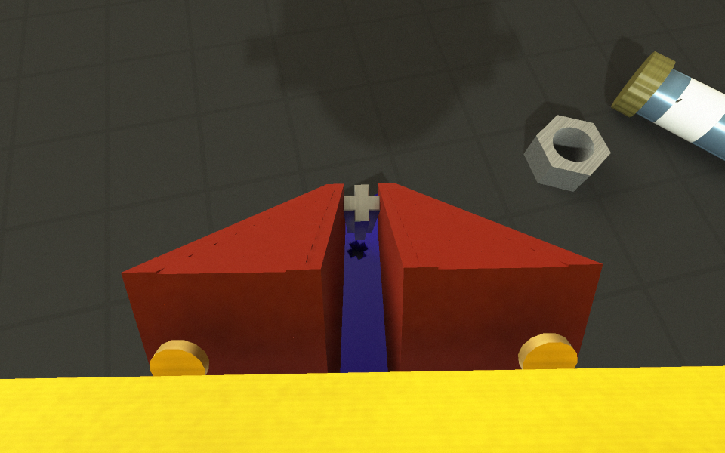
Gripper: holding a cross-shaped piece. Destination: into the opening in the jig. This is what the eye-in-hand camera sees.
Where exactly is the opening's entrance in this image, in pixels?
(357, 249)

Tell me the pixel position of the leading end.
(359, 228)

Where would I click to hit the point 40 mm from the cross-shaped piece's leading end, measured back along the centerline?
(361, 208)

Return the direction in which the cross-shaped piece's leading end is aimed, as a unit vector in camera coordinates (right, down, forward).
[-0.02, 0.12, 0.99]

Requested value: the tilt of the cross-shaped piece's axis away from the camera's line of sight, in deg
6.5°

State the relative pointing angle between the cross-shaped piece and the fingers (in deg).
31.6°

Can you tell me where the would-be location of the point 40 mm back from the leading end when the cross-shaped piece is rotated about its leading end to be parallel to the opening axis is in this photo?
(361, 163)

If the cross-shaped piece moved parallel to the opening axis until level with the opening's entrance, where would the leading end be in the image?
(358, 268)

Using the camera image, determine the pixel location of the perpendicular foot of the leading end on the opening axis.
(358, 204)

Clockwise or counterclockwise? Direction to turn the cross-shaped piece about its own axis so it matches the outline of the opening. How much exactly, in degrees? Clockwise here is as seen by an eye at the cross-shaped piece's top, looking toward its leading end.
Counterclockwise, 28.1°

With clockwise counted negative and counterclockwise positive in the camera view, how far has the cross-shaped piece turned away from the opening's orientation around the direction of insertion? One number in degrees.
-28.1°

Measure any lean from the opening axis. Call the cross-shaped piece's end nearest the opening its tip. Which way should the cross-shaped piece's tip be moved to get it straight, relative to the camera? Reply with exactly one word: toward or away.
toward

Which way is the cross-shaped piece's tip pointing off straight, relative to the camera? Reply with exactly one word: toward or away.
away

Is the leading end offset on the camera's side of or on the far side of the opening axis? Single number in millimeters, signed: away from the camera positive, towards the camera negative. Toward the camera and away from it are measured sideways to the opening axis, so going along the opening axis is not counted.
-8

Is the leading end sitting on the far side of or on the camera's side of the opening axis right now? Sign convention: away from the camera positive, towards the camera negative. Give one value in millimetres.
-8
